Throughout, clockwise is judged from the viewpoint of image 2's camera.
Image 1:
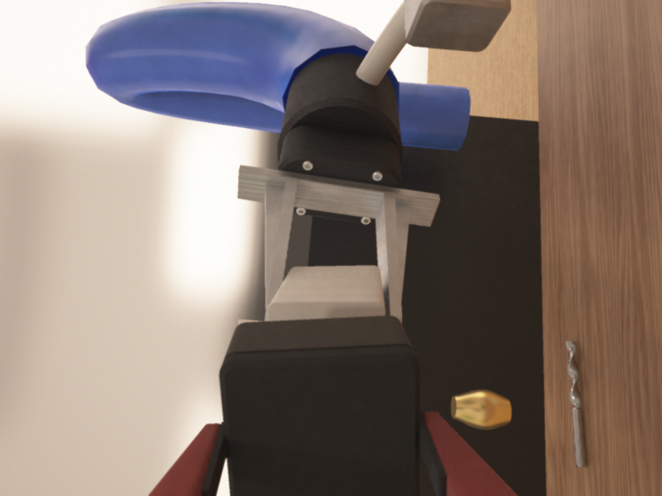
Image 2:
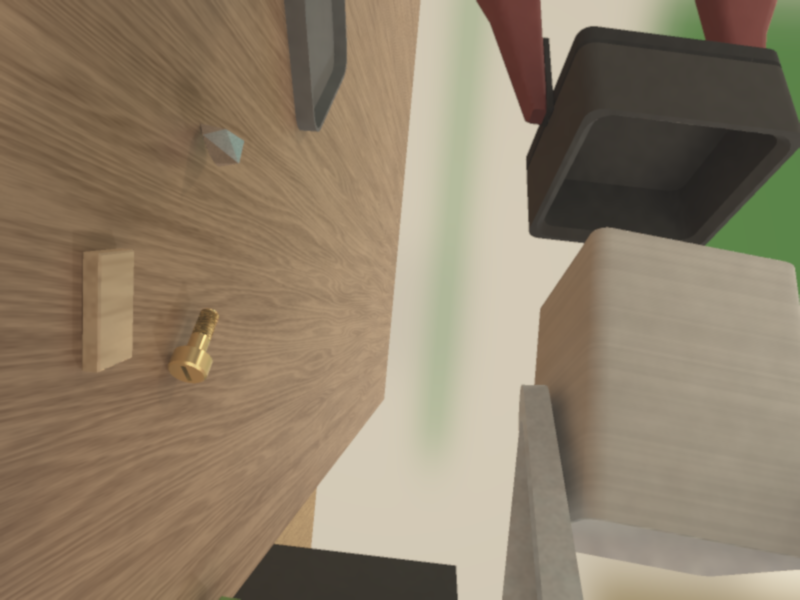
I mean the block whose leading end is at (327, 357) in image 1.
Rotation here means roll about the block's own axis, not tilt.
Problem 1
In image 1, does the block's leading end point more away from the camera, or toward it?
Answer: toward
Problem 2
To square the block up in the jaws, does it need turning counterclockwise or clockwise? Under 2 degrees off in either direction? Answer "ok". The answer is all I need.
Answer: counterclockwise
